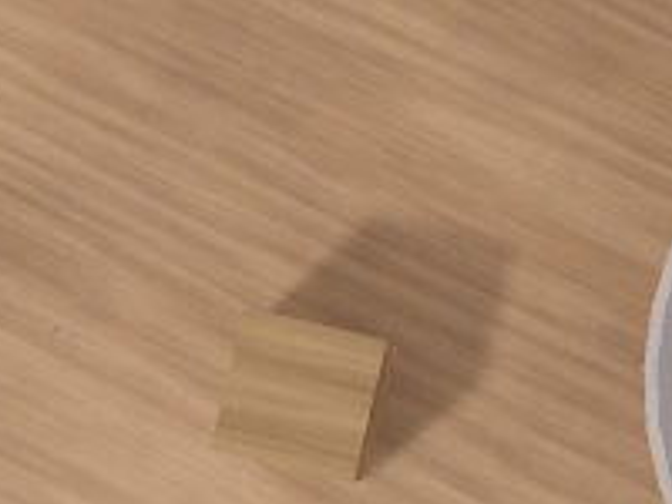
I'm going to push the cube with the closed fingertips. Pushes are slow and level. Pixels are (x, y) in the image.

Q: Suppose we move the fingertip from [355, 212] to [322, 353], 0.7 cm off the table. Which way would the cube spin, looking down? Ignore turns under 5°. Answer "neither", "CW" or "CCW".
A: neither

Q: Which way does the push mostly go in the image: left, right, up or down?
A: down
